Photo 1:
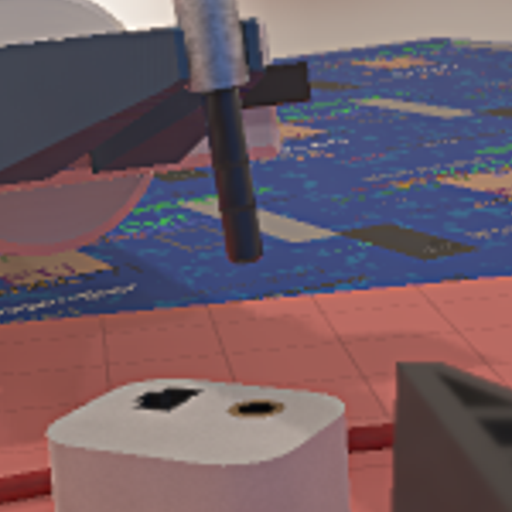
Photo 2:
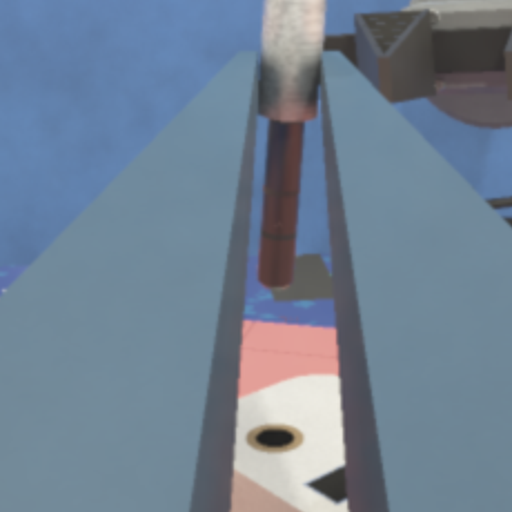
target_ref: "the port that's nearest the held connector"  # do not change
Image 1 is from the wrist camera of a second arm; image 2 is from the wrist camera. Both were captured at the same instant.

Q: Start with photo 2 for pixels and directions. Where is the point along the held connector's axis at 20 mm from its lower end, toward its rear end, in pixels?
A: (283, 171)
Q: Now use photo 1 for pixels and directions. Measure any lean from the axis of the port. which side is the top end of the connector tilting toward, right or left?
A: left
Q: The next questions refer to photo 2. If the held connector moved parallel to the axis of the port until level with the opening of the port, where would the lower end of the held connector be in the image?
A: (274, 438)
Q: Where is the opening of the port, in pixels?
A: (275, 438)
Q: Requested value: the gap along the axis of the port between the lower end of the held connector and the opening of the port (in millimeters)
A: 26
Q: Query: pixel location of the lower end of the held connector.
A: (274, 284)
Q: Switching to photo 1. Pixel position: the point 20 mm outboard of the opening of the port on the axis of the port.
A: (248, 298)
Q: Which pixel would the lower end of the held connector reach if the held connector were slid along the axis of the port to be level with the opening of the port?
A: (256, 408)
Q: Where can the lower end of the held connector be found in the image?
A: (246, 261)
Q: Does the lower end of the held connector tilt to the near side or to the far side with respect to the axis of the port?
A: near side
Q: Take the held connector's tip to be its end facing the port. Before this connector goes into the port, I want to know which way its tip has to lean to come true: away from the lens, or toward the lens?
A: Away from the lens
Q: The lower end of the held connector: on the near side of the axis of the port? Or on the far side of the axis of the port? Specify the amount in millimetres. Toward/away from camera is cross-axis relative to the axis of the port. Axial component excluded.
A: 0 mm
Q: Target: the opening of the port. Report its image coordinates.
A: (256, 409)
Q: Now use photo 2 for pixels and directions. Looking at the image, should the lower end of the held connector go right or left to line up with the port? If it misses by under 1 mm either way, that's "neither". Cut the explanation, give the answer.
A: neither
